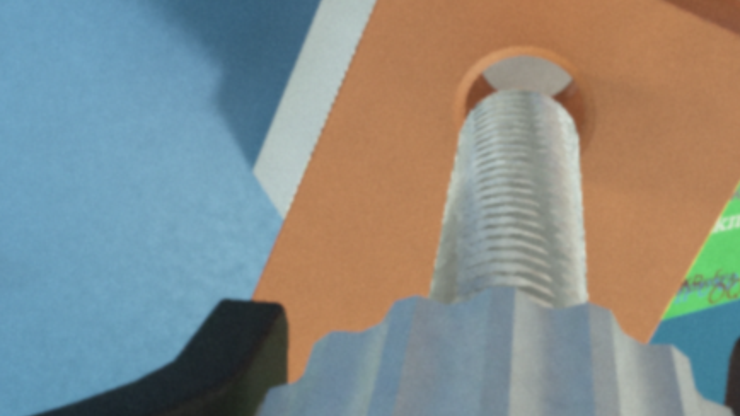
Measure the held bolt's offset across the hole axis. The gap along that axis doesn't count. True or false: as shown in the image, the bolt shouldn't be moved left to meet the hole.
True

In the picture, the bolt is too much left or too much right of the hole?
Too much left
